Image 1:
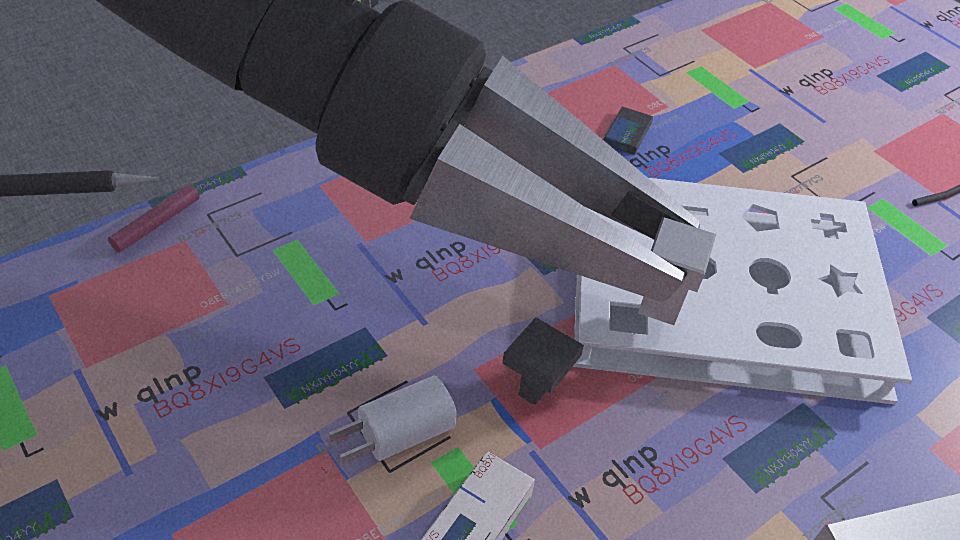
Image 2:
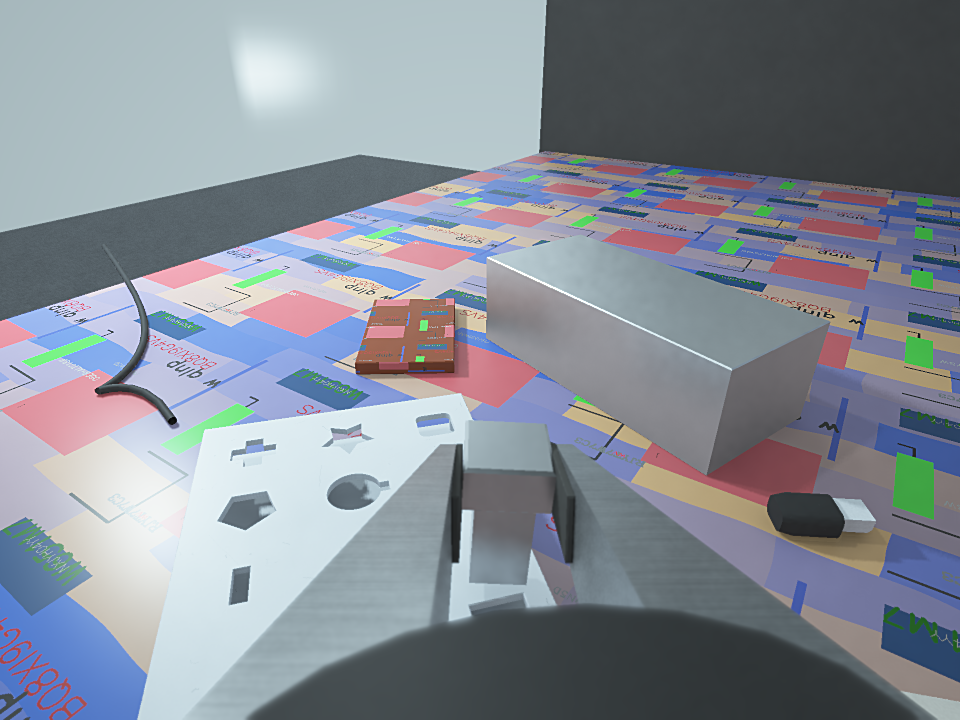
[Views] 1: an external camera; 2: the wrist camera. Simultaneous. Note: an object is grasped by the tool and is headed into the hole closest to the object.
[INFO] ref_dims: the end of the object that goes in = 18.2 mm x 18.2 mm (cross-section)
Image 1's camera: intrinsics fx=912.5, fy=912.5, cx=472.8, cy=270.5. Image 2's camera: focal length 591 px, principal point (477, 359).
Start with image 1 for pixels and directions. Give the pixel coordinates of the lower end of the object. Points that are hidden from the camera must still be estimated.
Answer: (659, 306)
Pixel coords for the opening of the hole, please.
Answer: (628, 317)
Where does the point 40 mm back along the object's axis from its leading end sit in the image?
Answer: (679, 255)
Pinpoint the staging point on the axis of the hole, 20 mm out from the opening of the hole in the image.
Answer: (636, 291)
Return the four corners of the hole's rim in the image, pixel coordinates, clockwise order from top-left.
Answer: (609, 301), (646, 305), (647, 334), (609, 330)
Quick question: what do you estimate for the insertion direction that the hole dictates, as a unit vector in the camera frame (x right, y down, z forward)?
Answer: [-0.05, 0.66, 0.75]
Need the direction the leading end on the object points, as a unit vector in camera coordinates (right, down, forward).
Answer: [-0.06, 0.62, 0.78]
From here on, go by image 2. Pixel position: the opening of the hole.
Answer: (504, 622)
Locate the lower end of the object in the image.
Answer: (496, 564)
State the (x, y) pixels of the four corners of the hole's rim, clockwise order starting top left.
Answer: (469, 605), (523, 593), (542, 641), (484, 656)
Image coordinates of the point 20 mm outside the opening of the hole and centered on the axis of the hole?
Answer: (506, 579)
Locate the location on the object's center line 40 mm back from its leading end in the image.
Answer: (506, 466)
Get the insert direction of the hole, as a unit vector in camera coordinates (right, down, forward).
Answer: [0.00, 0.87, 0.49]
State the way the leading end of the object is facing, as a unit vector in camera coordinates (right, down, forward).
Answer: [-0.06, 0.88, 0.46]
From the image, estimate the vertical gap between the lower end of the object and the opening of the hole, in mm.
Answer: 12 mm
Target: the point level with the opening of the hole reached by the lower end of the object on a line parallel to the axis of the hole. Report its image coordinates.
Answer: (496, 589)
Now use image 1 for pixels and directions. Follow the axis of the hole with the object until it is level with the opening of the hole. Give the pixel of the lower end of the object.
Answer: (654, 322)
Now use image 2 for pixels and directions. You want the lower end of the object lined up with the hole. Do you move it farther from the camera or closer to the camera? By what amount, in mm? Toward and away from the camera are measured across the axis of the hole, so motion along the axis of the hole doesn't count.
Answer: Closer, 13 mm
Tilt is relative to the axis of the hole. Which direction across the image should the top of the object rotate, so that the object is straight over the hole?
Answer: Left
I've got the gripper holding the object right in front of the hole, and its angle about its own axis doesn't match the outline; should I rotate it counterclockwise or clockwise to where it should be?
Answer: Rotate it 15.0° counterclockwise.
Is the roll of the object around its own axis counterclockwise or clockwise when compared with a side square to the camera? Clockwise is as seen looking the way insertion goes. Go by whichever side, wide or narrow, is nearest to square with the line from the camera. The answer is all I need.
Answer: Counterclockwise
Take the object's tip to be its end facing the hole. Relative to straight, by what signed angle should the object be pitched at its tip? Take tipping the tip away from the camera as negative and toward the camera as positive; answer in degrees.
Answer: -1.7°
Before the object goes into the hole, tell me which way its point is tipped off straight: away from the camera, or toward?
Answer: Toward
